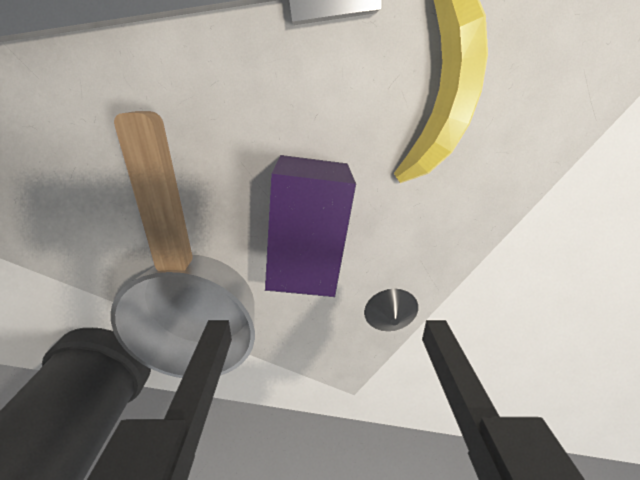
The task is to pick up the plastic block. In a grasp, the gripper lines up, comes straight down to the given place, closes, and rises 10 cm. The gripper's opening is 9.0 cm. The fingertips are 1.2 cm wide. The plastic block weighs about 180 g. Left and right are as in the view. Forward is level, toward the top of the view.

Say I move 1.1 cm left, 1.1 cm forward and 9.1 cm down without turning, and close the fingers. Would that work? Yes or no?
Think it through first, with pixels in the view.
Open fingertips: [245, 226] and [370, 227]
Their height above the table: 2.2 cm
Way in: clear.
The fingers overlap it by 3.0 cm from their tips.
Width at the pads: 4.9 cm
Once gripped, the pads press on it about 5° from head-on.
Weight: about 180 g
Center of mass: [307, 225], 0.3 cm horizontally from the middle of where it's gripped
The pads can hold that.
Answer: Yes
